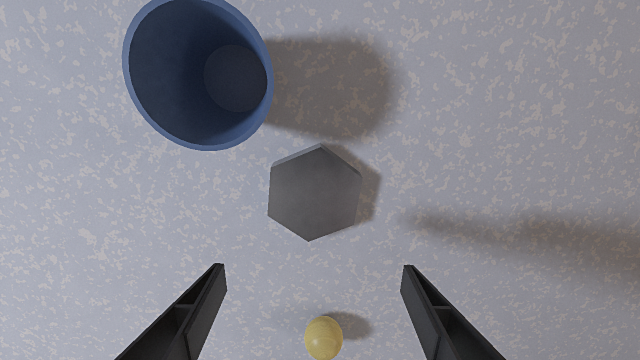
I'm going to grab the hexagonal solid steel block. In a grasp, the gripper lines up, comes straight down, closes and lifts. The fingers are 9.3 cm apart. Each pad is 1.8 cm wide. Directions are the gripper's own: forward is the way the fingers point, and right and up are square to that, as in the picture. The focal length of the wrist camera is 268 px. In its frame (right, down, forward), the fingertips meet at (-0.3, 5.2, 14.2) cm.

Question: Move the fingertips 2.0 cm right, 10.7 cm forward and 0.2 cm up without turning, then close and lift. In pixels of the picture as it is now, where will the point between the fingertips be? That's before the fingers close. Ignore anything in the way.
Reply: (337, 194)

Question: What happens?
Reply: A finger hits the hexagonal solid steel block on the way in.

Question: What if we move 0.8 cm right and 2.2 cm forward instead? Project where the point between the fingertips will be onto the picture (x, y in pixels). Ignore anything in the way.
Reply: (328, 253)

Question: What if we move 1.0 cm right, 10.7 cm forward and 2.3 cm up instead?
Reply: (326, 172)
